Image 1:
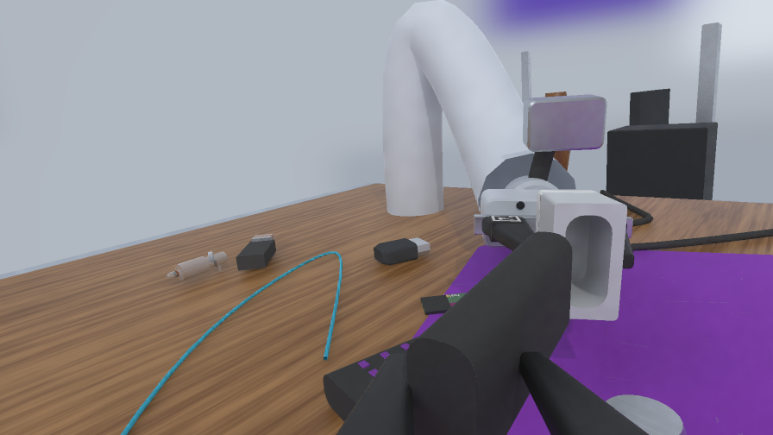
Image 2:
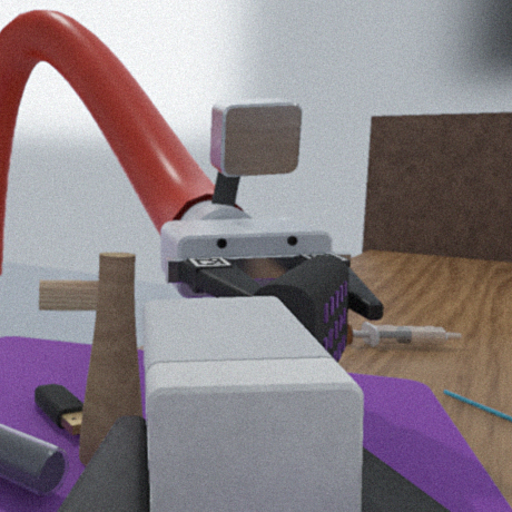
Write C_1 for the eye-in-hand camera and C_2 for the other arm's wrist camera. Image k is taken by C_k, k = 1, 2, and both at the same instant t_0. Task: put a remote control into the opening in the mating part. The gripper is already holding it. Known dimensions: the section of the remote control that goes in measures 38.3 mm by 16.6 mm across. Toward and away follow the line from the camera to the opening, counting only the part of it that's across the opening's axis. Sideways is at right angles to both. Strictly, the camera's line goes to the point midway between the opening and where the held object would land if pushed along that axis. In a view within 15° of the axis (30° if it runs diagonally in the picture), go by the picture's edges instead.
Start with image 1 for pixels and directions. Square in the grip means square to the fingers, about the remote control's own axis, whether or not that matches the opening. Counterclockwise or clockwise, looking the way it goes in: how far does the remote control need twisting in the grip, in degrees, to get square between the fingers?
clockwise, 2 degrees
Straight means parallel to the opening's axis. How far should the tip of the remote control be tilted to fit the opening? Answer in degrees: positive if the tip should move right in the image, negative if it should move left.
-25°
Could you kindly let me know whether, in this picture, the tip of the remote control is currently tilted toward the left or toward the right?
The tip is tilted toward the right.
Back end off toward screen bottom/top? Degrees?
Toward screen bottom, 6°
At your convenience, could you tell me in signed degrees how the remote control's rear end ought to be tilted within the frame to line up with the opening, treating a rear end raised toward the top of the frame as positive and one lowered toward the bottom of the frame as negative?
+6°
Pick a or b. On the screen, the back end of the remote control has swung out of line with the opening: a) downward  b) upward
a
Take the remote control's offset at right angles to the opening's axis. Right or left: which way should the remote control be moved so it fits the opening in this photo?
right
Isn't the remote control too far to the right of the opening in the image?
No
